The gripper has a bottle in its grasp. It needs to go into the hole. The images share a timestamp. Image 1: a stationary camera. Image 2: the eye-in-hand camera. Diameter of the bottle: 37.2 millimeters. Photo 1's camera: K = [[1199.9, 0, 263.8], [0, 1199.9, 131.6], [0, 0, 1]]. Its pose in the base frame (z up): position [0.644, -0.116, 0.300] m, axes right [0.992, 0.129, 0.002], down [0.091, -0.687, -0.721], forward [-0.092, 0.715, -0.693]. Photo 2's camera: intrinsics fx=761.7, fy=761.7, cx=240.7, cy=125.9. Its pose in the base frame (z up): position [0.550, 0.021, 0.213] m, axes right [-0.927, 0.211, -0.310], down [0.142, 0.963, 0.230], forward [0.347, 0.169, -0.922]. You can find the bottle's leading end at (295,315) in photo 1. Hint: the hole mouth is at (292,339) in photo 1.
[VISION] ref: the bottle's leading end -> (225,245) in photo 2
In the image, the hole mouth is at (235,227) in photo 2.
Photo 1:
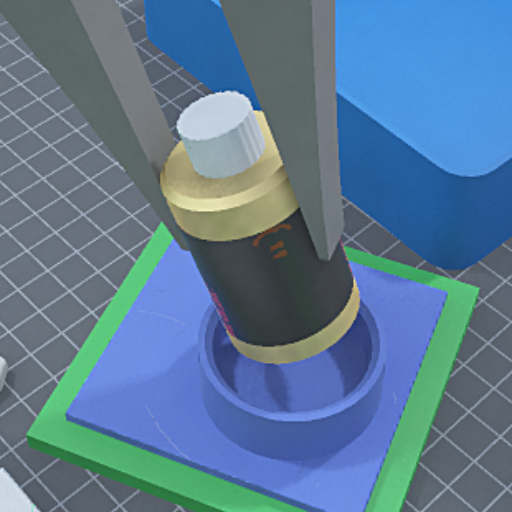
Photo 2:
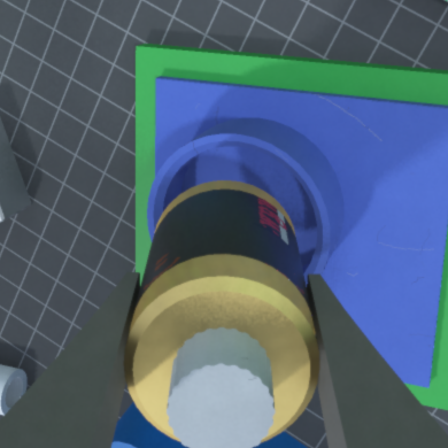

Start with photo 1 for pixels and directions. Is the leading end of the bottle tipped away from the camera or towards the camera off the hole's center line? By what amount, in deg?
towards, 7°
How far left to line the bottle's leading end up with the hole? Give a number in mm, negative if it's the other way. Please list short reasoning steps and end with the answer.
Leading end at (295,315), hole at (292,339)
Gap along the axis ≈ 8.4 mm
Pushed straight in, it lands at (294,334)
Its miss has a component of 2.0 px right
Scale that way ≈ 3.63 px/mm
Offset = 2.0 / 3.63 = 0.6 mm
=> 0.6
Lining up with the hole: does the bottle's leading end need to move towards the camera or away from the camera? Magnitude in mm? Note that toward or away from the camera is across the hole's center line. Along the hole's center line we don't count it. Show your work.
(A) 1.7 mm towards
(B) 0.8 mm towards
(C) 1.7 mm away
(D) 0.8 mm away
Photo 1: leading end at (295,315), hole at (292,339)
Photo 2: leading end at (225,245), hole at (235,227)
Let g be the gap along the axis, d the offset away from photo 1's camera, and s the offset to the right in photo 1
s ≈ 0.6 mm
In photo 1 it looks 6.4 mm out along the axis: 0.59 g + 0.81 d = 6.4
In photo 2 it looks 1.1 mm across the axis (right is positive): 0.83 d - 0.55 s = 1.1
Solving: g = 8.5 mm, d = 1.7 mm
=> A
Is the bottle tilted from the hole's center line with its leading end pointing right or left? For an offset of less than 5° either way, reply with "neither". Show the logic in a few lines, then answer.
Leading end at (295,315)
50 mm back along its center line: (239,177)
If it were straight, that would be at (299,189)
The difference has a component of 61.0 px left
At about 4.08 px/mm, that's 61.0 / 4.08 = 15.0 mm
Its tail end leans asin(15.0 / 50) = 17° that way, so its leading end points right
=> right
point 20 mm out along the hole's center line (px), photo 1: (293,293)
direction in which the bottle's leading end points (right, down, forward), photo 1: [0.29, 0.77, 0.57]
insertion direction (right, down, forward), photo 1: [0.00, 0.72, 0.69]
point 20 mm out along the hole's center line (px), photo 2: (209,256)
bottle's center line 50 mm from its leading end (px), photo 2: (222,348)
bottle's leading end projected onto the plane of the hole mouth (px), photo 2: (235,233)
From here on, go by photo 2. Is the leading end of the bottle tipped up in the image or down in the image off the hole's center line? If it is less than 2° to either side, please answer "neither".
neither
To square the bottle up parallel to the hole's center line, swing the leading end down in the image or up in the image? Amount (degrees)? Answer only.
down, 1°
